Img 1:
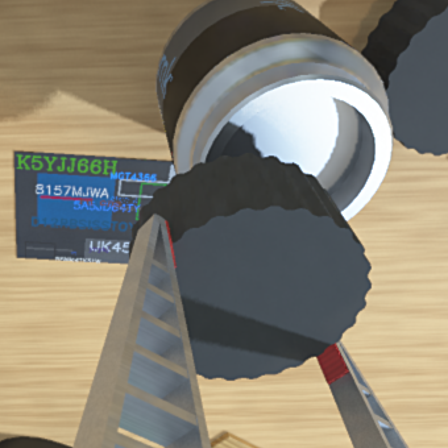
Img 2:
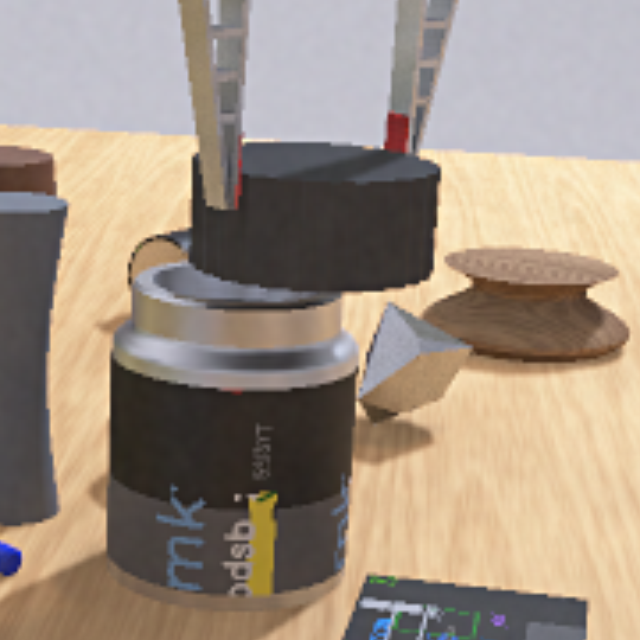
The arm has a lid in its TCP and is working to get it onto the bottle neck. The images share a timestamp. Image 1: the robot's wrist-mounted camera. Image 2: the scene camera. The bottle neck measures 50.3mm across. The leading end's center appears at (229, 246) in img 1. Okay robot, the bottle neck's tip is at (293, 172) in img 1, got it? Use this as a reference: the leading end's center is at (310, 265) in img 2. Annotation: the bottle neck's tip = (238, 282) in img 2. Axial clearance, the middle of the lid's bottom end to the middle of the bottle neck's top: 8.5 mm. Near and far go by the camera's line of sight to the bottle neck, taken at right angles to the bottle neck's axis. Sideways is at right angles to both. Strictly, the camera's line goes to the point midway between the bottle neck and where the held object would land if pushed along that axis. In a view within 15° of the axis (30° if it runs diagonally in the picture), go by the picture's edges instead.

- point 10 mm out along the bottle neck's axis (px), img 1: (305, 191)
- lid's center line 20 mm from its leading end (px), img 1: (246, 294)
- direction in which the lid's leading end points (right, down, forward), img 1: [0.00, -0.63, 0.77]
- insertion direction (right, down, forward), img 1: [0.00, -0.63, 0.77]
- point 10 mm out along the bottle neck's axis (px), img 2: (240, 240)
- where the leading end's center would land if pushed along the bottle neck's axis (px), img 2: (308, 302)
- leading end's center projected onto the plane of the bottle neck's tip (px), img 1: (223, 228)
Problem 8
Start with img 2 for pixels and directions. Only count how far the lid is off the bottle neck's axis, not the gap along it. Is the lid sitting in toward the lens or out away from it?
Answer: in
